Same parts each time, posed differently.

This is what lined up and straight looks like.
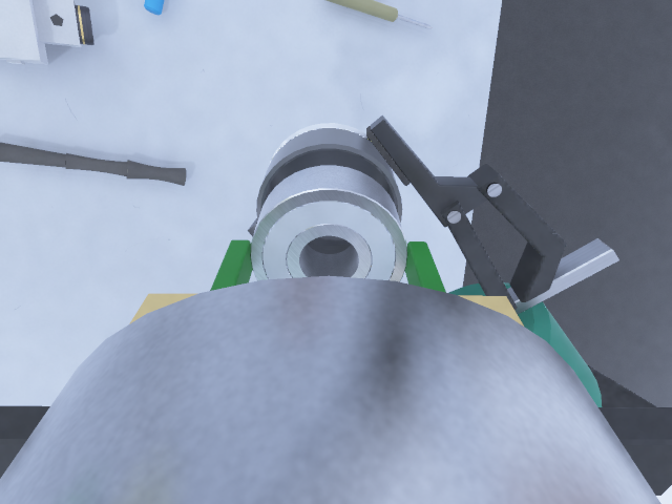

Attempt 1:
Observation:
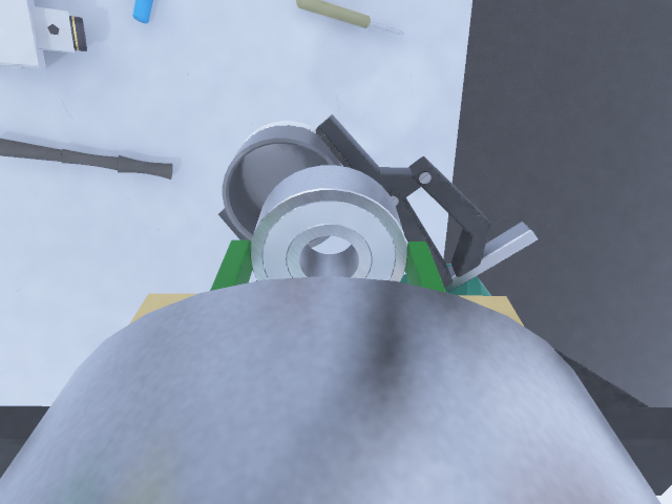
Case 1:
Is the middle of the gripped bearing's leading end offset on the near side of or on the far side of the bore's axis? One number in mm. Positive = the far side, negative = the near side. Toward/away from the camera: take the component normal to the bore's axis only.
-7.7
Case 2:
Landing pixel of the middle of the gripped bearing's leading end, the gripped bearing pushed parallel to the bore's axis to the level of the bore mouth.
(329, 187)

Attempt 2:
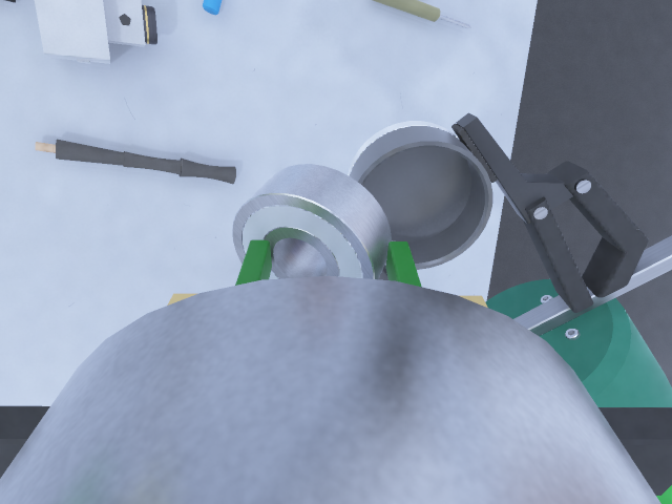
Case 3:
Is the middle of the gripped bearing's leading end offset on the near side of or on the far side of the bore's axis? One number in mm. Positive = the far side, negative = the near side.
-8.7
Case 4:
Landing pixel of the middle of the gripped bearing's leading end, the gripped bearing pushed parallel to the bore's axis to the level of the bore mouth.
(323, 207)

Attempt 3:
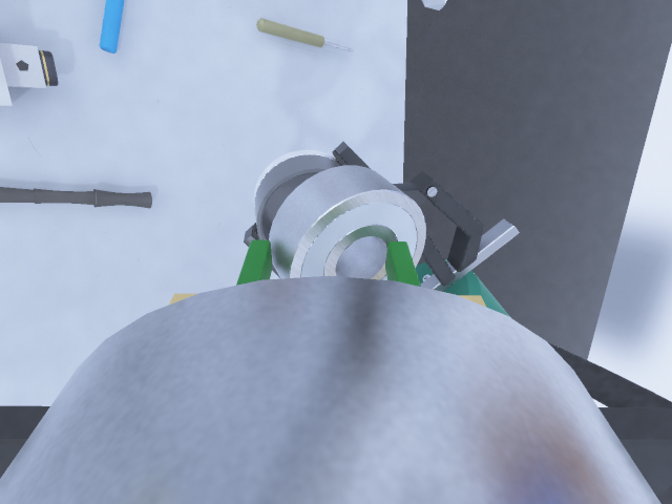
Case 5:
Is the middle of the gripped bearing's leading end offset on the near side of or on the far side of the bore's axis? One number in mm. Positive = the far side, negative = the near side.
-19.0
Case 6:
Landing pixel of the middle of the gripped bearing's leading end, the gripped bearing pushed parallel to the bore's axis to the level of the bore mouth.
(311, 178)
